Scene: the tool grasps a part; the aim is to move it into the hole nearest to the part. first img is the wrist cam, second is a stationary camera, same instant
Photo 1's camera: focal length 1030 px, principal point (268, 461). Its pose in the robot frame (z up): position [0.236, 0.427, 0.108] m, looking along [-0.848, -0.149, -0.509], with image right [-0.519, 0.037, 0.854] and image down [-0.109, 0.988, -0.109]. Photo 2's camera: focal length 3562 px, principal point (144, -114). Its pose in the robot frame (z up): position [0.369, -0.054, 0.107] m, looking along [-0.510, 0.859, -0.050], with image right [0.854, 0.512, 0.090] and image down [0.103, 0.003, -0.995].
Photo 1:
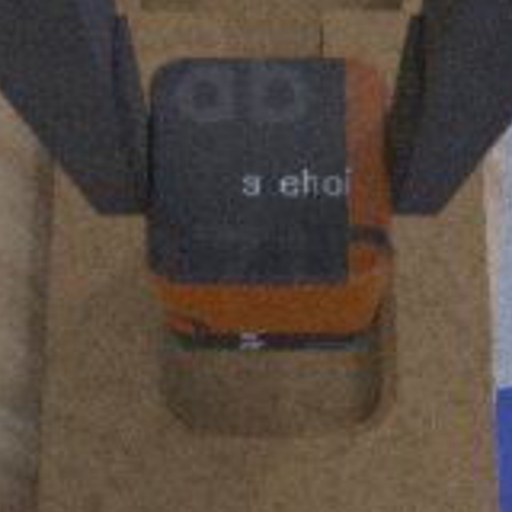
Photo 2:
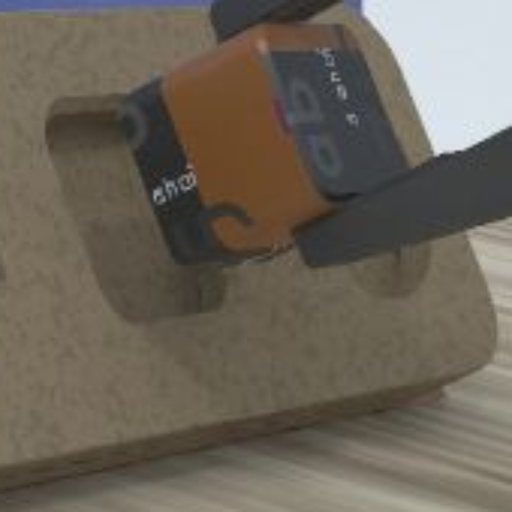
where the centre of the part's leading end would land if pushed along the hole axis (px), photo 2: (129, 213)
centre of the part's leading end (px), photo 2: (192, 181)
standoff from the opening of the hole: 12 mm
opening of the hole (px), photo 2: (145, 208)
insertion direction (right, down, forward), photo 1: [0.00, 0.21, 0.98]
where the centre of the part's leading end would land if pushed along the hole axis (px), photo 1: (268, 289)
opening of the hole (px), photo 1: (272, 318)
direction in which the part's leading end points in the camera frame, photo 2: [-0.76, 0.43, 0.49]
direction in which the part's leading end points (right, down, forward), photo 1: [0.00, 0.18, 0.98]
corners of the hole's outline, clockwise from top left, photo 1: (163, 214), (381, 214), (386, 426), (158, 426)
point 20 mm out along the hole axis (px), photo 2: (251, 153)
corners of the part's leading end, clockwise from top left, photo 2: (113, 102), (209, 98), (269, 257), (175, 269)
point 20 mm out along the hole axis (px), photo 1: (273, 262)

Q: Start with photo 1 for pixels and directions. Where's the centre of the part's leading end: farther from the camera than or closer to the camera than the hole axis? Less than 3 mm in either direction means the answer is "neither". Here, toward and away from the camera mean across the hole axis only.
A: farther

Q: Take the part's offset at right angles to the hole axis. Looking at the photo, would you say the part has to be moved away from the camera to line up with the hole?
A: No
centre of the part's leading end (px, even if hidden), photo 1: (268, 256)
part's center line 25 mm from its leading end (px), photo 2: (332, 110)
